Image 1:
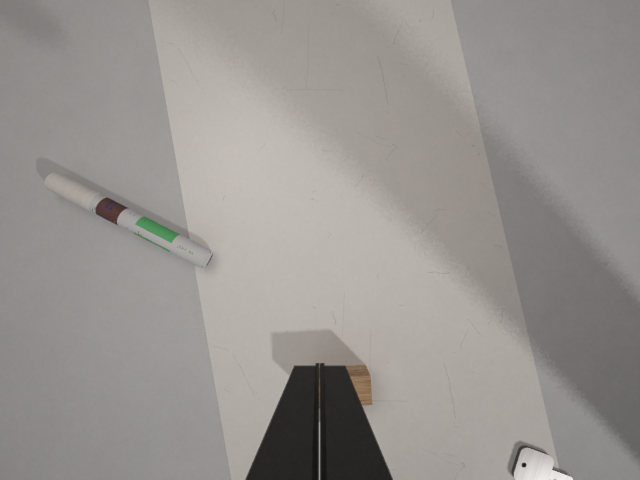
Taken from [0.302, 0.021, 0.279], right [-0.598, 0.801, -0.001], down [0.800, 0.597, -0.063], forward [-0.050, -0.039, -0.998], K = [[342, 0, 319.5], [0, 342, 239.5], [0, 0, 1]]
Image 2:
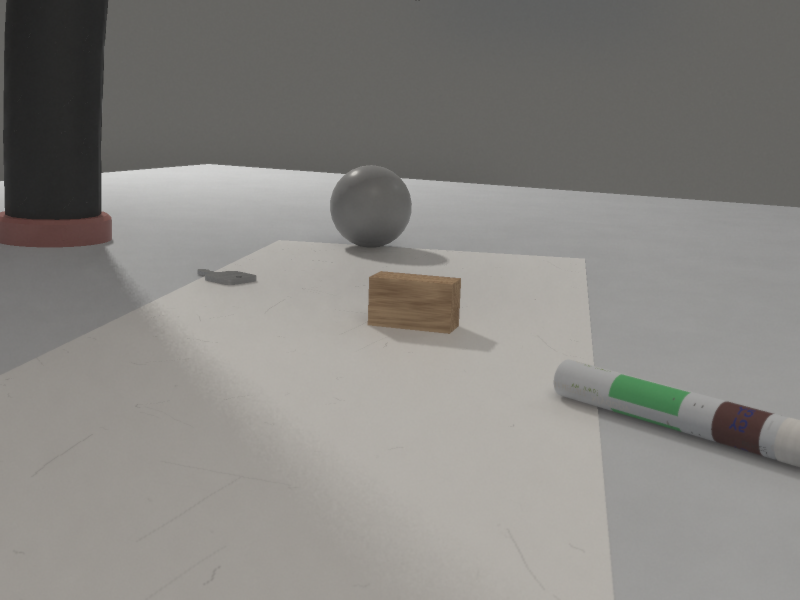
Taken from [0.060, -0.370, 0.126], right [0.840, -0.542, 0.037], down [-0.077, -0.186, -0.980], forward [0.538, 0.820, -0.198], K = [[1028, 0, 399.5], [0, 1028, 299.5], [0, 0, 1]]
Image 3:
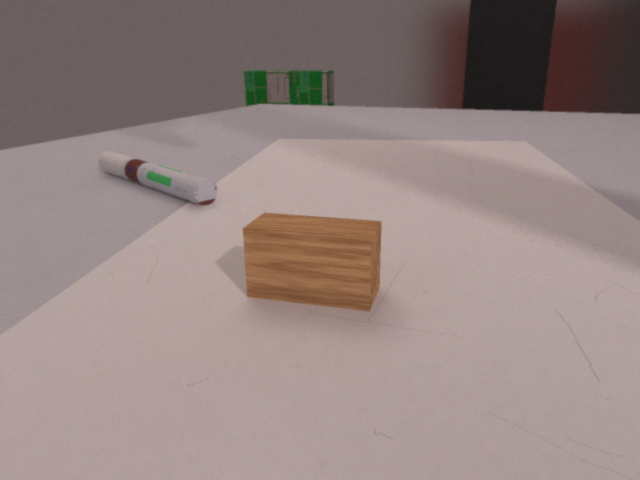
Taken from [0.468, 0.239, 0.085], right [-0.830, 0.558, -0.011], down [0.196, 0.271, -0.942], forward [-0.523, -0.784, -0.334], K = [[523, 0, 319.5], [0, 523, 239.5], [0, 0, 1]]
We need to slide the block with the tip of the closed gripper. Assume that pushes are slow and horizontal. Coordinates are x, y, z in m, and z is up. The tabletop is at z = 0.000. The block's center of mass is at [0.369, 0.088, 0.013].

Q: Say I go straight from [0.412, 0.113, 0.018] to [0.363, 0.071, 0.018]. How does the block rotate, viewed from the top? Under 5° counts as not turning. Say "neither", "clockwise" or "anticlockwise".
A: clockwise
